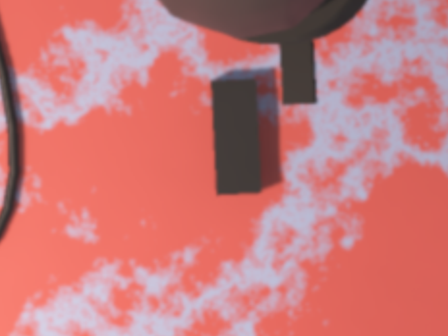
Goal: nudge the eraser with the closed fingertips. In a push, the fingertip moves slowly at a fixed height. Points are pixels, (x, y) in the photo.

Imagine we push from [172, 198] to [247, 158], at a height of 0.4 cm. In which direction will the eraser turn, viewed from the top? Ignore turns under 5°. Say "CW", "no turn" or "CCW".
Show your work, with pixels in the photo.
In the photo, it goes mostly right.
The center of mass is at [236, 136].
The push's line passes below the center of mass.
Pushing right, below the center of mass, turns it counterclockwise.
Answer: CCW
